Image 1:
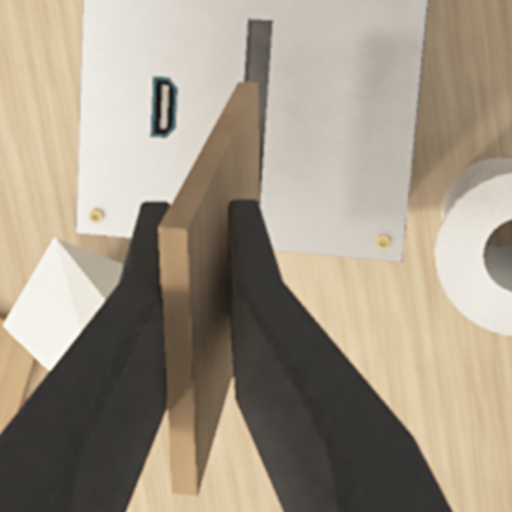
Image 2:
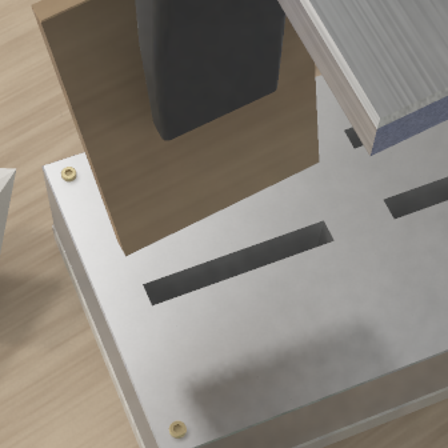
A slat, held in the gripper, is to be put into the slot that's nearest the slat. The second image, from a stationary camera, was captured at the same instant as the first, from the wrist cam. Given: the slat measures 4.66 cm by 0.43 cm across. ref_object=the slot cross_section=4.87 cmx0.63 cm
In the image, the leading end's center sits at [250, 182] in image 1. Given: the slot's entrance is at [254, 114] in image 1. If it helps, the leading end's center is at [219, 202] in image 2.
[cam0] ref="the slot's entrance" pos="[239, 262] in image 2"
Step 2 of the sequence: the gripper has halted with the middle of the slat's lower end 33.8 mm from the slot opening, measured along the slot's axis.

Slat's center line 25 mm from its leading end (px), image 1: [230, 234]
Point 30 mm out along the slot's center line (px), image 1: [246, 145]
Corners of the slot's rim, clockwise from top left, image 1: [247, 18], [273, 20], [260, 207], [235, 205]
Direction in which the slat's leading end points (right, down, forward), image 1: [0.21, -0.29, 0.94]
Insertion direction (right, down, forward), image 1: [0.11, -0.18, 0.98]
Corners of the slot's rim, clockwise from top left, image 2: [142, 284], [323, 220], [334, 240], [152, 306]
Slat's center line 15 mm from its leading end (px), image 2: [210, 160]
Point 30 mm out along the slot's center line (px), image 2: [246, 196]
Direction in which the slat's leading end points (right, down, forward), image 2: [0.13, 0.46, 0.88]
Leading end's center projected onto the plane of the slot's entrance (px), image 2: [214, 276]
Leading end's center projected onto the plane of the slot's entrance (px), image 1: [257, 143]
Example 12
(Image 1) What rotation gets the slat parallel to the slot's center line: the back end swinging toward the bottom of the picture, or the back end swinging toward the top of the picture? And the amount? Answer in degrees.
Up, 7°
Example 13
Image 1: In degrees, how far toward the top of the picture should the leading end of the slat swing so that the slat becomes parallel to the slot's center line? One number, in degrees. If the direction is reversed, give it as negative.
-7
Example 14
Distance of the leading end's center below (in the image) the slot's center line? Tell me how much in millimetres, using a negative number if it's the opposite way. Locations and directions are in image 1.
7.4
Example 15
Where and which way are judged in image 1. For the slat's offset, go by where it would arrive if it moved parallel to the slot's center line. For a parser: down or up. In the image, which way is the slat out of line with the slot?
down
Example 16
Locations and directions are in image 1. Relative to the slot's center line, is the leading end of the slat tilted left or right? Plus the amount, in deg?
Right, 6°
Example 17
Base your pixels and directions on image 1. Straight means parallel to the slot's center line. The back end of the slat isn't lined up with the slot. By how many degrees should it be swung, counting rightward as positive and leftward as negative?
+6°
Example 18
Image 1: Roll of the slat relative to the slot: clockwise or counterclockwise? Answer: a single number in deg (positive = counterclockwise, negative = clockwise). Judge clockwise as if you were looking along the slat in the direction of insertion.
4
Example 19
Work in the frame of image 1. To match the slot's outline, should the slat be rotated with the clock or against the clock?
with
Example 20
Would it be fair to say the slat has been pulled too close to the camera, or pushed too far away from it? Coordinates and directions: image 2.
pulled
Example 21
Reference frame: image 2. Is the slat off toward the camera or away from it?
toward
